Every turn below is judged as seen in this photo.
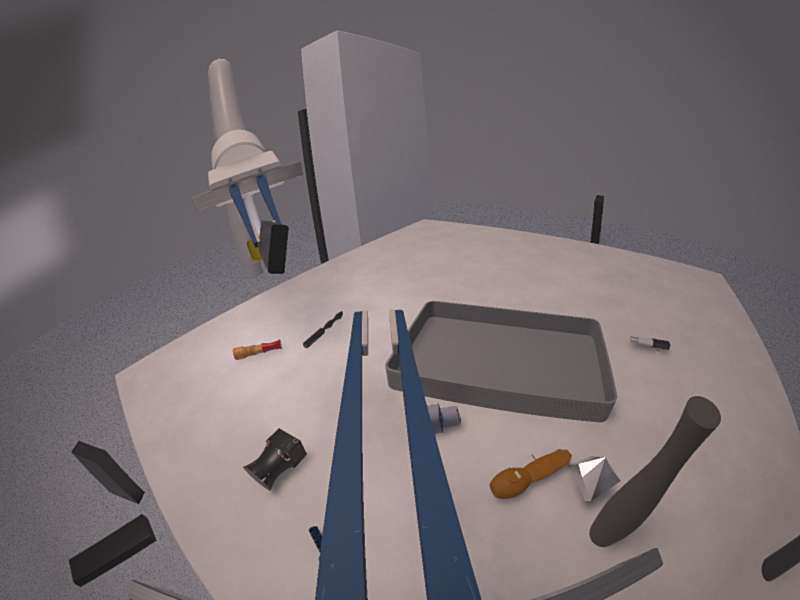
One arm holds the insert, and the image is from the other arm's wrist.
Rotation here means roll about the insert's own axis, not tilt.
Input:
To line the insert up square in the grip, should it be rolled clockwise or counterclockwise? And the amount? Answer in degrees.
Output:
counterclockwise, 24 deg
